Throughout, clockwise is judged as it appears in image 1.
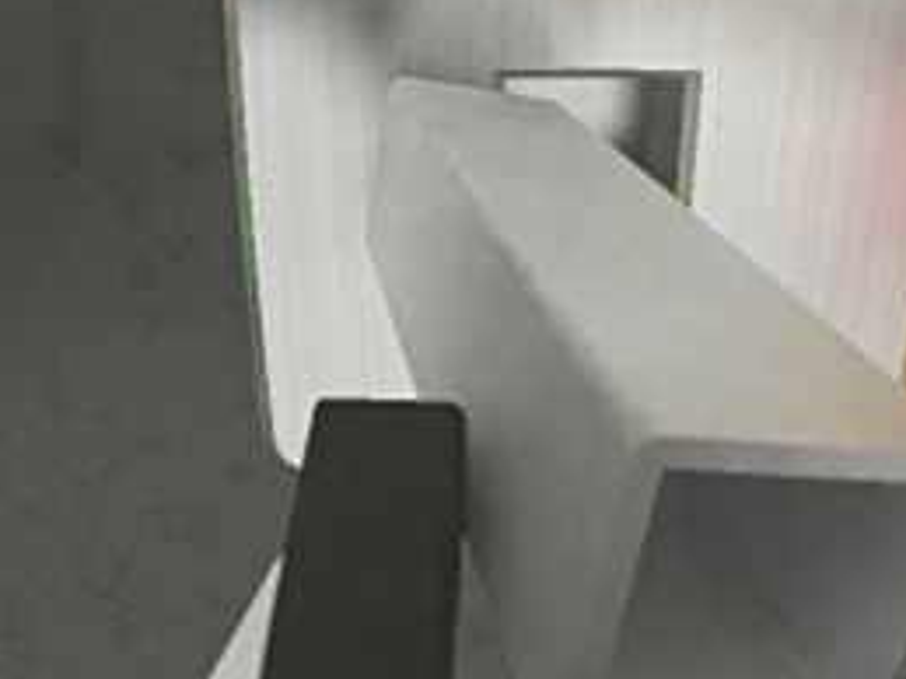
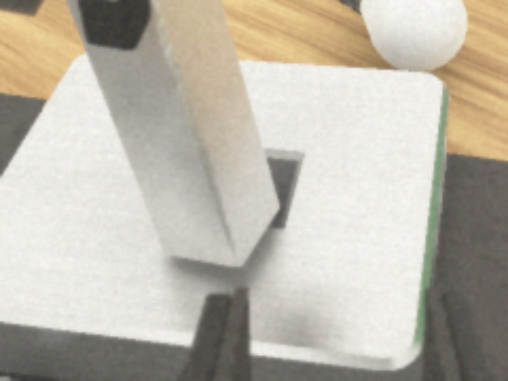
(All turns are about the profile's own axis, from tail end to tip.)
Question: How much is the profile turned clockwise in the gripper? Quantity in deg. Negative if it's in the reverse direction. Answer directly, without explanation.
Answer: 10

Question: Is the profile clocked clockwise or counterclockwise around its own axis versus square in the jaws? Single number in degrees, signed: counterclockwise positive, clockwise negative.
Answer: -10
